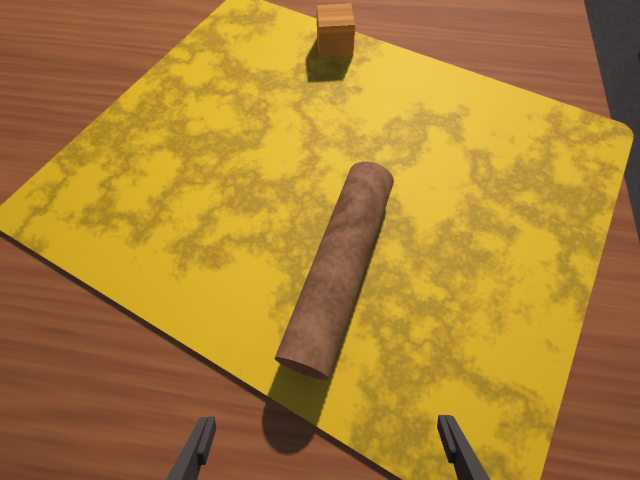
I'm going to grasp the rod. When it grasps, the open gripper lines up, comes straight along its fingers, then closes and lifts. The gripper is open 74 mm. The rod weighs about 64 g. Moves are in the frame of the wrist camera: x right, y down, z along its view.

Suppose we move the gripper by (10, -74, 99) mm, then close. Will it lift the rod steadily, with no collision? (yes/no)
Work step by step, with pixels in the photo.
Open fingertips: (277, 218) and (406, 216)
Their height above the table: 43 mm
Way in: clear.
Between the pads: nothing. They close 13 mm to the side of it.
Answer: no

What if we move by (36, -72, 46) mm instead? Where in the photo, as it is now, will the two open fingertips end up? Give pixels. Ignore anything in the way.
(323, 216) and (489, 213)

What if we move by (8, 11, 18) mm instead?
(248, 429) and (444, 427)

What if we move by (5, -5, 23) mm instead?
(242, 384) and (432, 382)
